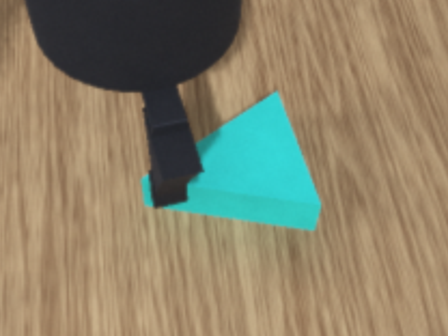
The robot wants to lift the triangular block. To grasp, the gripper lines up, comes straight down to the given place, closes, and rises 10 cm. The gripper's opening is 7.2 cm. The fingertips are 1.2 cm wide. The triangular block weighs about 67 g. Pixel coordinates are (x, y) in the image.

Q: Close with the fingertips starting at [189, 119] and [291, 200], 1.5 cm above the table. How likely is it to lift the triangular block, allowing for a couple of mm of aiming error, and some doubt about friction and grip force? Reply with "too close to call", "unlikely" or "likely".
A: unlikely
